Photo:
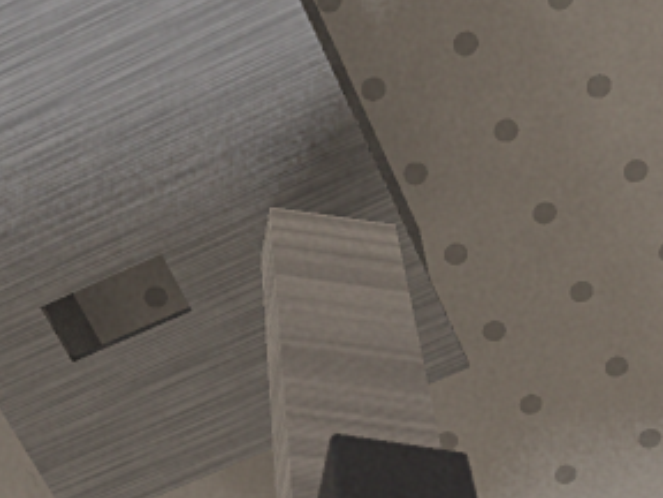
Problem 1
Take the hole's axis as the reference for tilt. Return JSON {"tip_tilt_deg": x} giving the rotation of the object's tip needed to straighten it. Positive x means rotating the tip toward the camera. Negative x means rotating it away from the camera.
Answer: {"tip_tilt_deg": -2}

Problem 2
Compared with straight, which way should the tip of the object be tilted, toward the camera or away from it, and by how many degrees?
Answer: Away from the camera, 2°

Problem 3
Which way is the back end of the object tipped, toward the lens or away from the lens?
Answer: Away from the lens

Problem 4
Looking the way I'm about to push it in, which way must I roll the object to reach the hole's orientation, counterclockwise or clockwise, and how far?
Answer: Counterclockwise, 35°.

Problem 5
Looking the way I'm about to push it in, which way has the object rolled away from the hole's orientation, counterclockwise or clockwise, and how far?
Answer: Clockwise, 35°.

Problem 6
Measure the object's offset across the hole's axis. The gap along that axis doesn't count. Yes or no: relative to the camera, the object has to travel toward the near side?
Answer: No

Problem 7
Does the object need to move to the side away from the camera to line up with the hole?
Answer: Yes

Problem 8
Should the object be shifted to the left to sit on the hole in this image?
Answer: Yes

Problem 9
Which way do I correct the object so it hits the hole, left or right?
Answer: left
